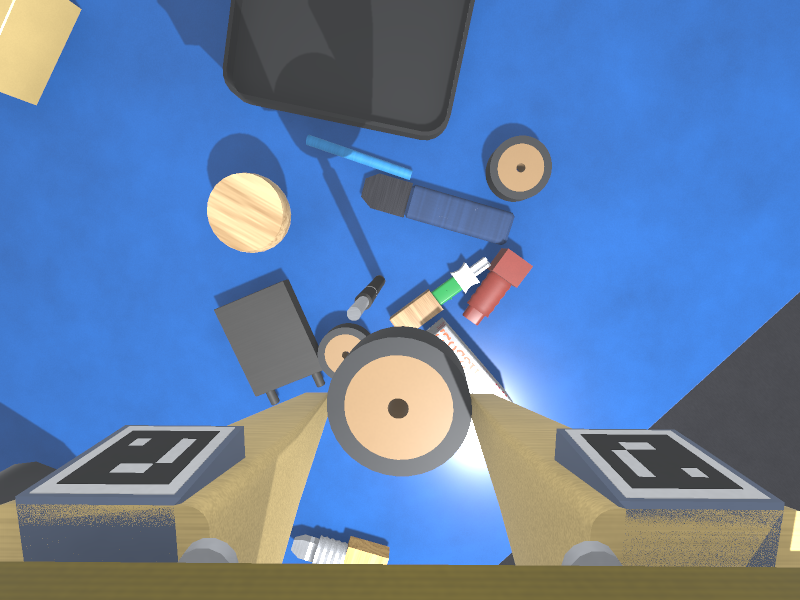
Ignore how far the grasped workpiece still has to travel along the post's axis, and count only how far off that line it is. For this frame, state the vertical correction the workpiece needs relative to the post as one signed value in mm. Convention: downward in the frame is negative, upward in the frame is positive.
+17.6 mm
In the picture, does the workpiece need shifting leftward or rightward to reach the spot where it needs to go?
It needs shifting leftward.
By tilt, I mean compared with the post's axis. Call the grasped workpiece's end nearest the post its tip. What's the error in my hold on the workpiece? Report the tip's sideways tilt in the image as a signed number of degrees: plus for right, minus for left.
4°
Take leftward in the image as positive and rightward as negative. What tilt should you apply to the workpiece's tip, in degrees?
4°
